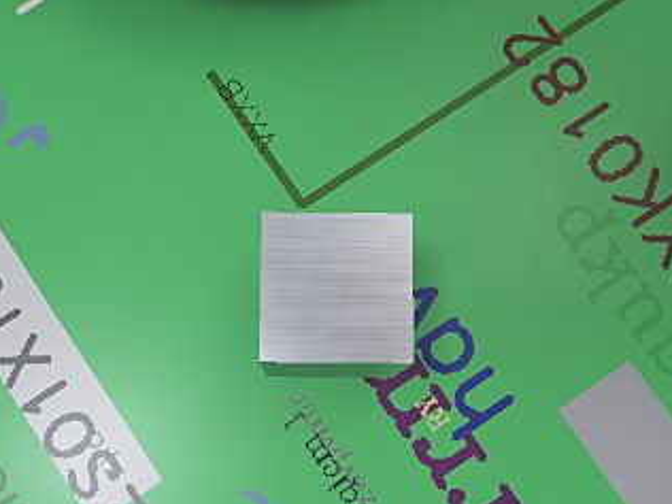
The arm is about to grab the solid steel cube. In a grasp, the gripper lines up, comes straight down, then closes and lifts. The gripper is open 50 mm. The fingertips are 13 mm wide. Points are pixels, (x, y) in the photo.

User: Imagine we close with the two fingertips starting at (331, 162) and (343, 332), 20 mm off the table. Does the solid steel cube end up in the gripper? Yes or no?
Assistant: No
